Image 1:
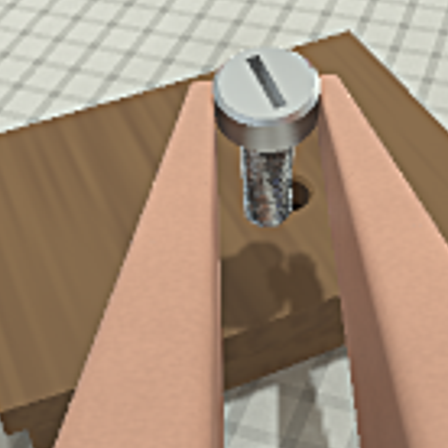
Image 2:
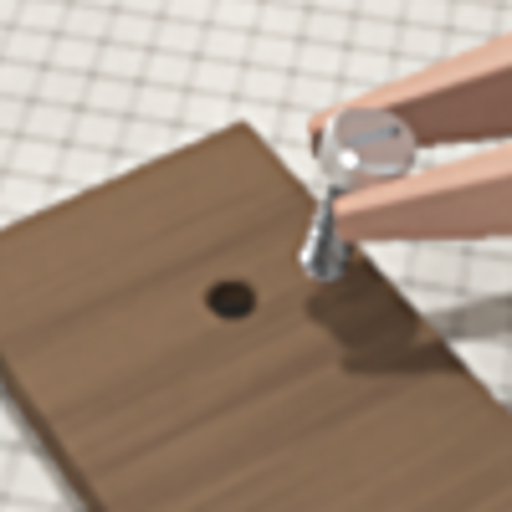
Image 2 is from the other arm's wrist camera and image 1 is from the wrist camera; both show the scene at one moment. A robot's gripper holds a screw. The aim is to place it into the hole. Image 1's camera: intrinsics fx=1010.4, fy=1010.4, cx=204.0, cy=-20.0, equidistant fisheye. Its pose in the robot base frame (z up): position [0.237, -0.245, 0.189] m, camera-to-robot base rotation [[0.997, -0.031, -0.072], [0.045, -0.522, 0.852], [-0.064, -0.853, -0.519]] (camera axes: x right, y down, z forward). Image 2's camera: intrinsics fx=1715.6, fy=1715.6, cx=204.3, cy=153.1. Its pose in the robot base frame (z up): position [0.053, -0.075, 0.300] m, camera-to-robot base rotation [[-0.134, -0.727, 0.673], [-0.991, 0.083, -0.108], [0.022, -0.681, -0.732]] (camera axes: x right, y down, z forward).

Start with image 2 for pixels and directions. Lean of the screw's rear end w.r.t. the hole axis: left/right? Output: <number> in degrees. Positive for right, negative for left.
11
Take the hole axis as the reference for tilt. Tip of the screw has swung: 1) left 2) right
1
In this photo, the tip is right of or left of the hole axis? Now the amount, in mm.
right, 15.2 mm
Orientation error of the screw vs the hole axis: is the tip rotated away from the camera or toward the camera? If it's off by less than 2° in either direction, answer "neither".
toward
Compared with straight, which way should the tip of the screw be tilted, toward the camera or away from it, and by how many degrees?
Away from the camera, 4°
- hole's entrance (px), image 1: (285, 192)
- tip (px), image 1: (267, 208)
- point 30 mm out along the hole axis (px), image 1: (282, 58)
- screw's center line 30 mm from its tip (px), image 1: (266, 88)
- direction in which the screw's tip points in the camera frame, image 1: [0.05, 0.74, 0.67]
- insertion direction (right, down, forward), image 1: [0.06, 0.85, 0.52]
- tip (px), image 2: (323, 264)
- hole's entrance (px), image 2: (232, 297)
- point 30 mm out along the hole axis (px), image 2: (238, 183)
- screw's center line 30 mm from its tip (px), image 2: (371, 142)
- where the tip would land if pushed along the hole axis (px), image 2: (318, 302)
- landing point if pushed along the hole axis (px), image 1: (269, 252)
